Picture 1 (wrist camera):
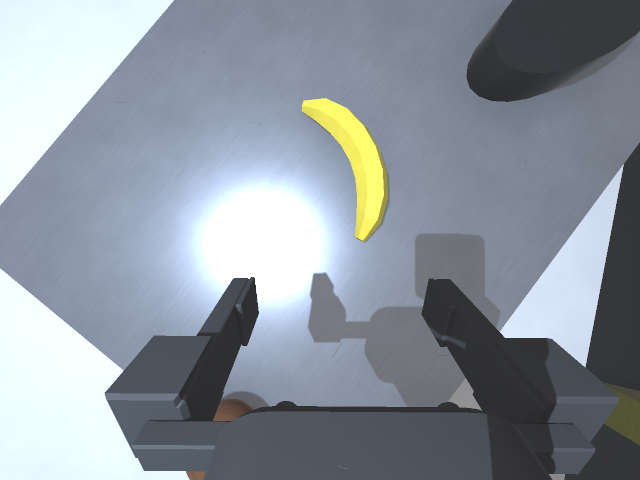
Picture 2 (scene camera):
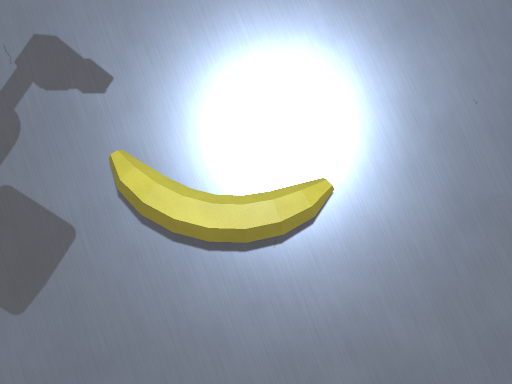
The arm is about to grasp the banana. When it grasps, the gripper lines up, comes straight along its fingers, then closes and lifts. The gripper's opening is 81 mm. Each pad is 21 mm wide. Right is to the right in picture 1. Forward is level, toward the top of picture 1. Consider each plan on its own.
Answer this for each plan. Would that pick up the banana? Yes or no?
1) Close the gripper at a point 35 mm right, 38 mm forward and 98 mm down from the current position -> No
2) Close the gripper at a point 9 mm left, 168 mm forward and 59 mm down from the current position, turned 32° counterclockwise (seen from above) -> No
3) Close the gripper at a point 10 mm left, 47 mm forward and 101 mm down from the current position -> No
